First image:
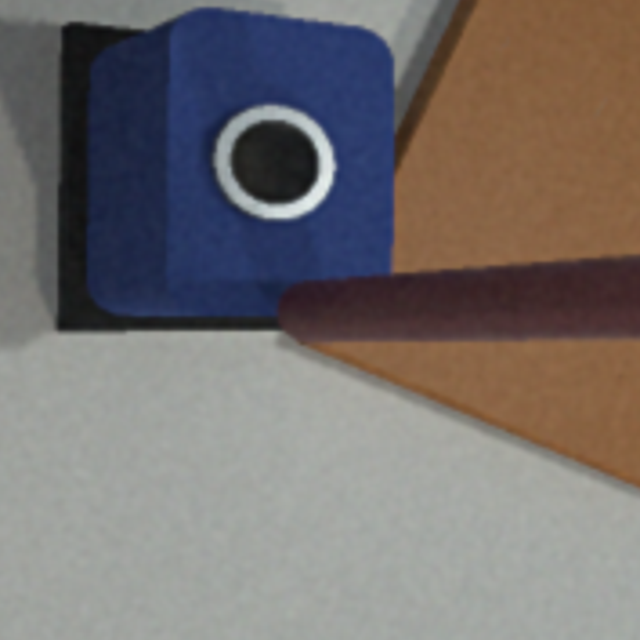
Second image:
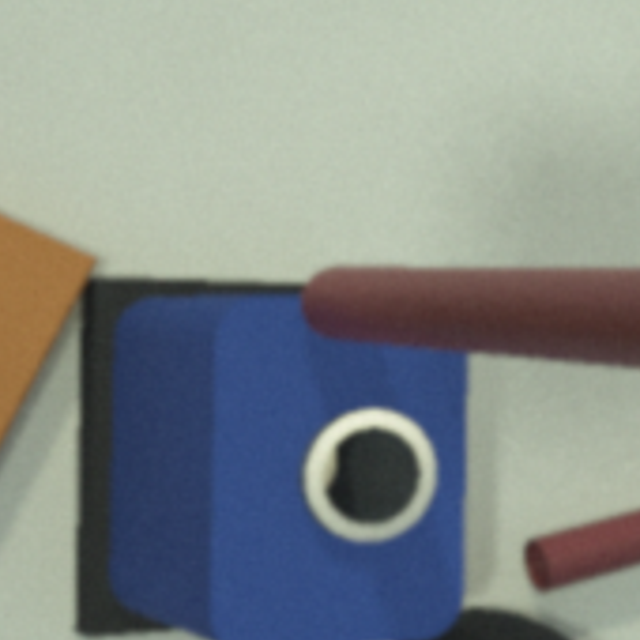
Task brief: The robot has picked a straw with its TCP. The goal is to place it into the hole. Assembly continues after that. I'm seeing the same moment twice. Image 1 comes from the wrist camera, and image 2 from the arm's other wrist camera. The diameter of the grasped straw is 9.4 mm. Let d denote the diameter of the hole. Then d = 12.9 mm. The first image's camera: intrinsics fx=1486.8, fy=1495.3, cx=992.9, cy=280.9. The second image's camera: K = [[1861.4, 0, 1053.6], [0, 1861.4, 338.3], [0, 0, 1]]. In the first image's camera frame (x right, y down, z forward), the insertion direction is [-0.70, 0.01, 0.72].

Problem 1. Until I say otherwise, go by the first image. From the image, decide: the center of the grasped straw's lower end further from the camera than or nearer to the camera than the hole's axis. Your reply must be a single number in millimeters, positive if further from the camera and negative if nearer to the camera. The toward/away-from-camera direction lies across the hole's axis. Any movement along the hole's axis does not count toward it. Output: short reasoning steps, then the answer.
The first image: leading end at x=309, y=311, hole at x=276, y=162
The second image: leading end at x=338, y=303, hole at x=372, y=475
Let g be the gap along the axis, d the offset away from the first image's camera, and s the offset downward in the first image
s ≈ 22.5 mm
In the first image it looks -1.0 mm out along the axis: 0.33 g + 0.94 d - 0.13 s = -1.0
In the second image it looks -8.4 mm out along the axis: 0.37 g - 0.88 d - 0.3 s = -8.4
Solving: g = 0.2 mm, d = 2.0 mm
=> 2.0
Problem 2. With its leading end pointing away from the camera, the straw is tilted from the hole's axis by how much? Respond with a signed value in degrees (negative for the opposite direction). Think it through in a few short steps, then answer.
If it were straight, the straw would be seen about 20° from end-on
It's seen about 22° from end-on
Its tail end leans 22 - 20 = 2° further from the camera, so its leading end points nearer to the camera
=> -2
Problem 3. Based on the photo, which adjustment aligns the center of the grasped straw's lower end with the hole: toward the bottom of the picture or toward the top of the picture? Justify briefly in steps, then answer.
Leading end at x=309, y=311, hole at x=276, y=162
Gap along the axis ≈ 0.4 mm
Pushed straight in, it lands at x=308, y=311
Its miss has a component of 151.6 px toward the bottom of the picture
Scale that way ≈ 6.72 px/mm
Offset = 151.6 / 6.72 = 22.6 mm
=> Up
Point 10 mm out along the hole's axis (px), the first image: x=300, y=157
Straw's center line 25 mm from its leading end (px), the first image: x=383, y=308
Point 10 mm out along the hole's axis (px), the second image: x=403, y=481
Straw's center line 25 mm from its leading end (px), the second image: x=410, y=306
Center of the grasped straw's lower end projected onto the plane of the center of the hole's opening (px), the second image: x=337, y=303
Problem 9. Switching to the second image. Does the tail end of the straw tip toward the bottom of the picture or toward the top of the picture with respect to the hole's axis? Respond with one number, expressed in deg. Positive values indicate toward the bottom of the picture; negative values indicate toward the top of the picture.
1
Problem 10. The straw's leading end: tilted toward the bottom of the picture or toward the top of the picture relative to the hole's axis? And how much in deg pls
1° up
